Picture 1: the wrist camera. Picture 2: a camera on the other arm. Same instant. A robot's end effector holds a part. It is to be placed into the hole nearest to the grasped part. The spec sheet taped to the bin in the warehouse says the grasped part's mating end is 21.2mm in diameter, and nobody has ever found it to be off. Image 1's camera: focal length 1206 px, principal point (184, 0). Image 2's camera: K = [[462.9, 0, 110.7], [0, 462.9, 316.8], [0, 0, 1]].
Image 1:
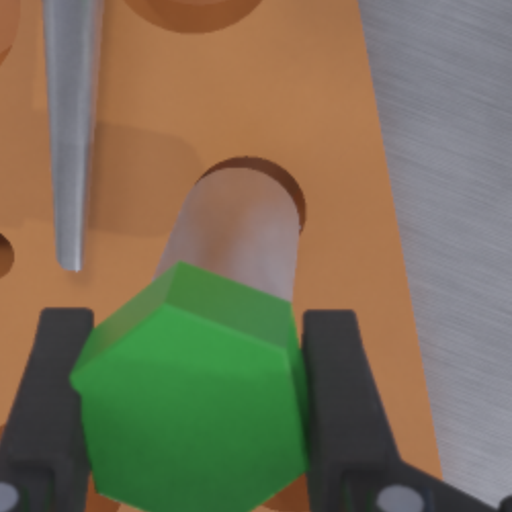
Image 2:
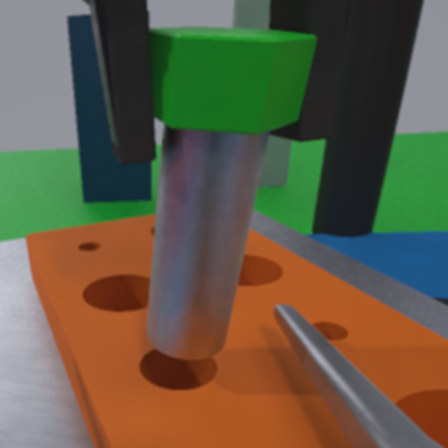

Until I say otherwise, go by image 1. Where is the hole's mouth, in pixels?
(247, 211)
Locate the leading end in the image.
(239, 225)
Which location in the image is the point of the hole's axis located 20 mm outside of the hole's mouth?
(246, 261)
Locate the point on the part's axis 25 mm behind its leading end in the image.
(224, 281)
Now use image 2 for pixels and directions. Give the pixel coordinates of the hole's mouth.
(177, 365)
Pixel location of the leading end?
(185, 334)
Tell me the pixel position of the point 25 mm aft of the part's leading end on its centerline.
(197, 250)
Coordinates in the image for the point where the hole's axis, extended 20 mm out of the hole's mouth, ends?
(178, 304)
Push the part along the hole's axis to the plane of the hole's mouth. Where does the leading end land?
(184, 371)
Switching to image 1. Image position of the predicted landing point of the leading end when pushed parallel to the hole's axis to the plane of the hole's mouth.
(240, 196)
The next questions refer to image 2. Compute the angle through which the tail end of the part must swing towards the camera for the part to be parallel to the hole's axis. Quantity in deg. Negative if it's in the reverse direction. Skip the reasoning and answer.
-4
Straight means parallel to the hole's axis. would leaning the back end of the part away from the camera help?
yes
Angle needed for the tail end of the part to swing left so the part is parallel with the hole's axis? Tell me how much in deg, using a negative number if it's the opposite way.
+5
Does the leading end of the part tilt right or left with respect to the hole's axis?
Left
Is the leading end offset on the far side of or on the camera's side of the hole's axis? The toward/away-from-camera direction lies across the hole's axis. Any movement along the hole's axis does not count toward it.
Camera's side
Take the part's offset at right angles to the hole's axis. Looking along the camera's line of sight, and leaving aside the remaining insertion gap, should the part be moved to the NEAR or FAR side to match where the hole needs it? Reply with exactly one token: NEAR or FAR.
FAR
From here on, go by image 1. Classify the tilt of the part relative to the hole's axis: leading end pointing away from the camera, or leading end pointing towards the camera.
Away
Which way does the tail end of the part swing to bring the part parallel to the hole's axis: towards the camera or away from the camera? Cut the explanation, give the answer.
Away
